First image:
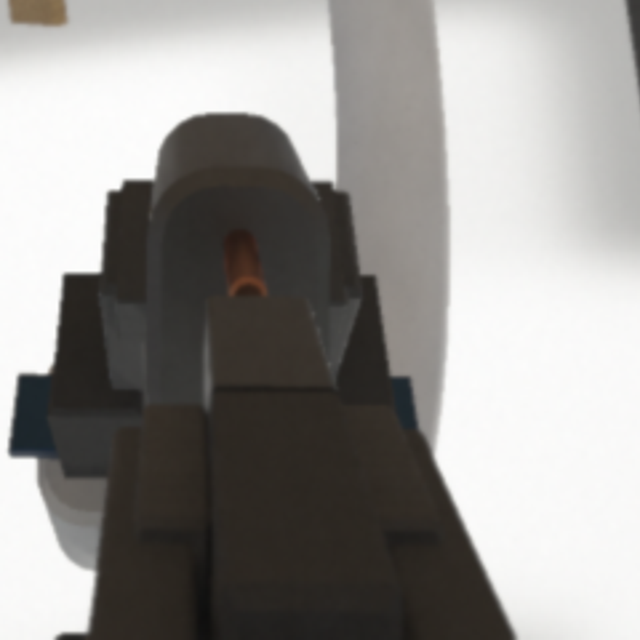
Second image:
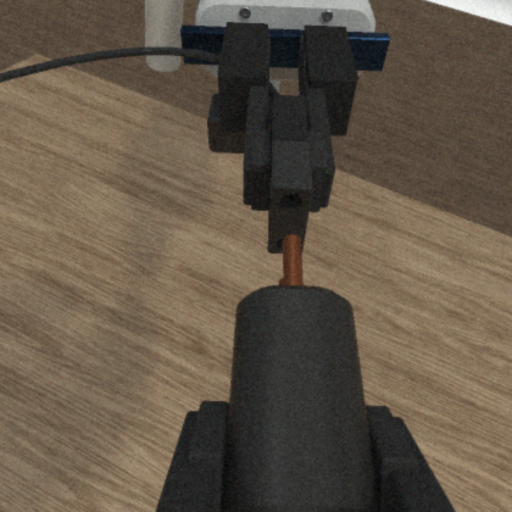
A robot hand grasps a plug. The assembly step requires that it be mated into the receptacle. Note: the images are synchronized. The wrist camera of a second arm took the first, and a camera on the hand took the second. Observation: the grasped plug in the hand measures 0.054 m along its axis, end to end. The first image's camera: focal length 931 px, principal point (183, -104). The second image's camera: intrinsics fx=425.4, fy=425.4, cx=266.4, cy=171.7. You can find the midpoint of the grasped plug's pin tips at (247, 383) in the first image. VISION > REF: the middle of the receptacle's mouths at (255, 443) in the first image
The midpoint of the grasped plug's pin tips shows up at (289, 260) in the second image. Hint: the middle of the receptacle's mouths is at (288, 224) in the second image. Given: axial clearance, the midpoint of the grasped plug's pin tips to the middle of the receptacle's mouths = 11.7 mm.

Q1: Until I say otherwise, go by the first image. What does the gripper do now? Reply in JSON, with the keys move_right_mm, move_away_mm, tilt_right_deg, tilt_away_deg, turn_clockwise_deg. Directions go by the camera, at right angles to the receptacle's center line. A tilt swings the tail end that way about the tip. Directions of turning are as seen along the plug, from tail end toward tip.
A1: {"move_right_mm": 0.0, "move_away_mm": 0.0, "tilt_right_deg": 0, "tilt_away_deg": 0, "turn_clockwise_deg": 0}
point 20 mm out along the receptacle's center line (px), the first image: (243, 348)
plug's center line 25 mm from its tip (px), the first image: (235, 291)
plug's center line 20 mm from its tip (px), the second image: (290, 337)
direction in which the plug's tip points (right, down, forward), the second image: [0.02, -0.71, 0.70]
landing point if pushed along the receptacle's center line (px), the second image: (288, 224)
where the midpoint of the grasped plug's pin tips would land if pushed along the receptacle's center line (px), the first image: (255, 443)
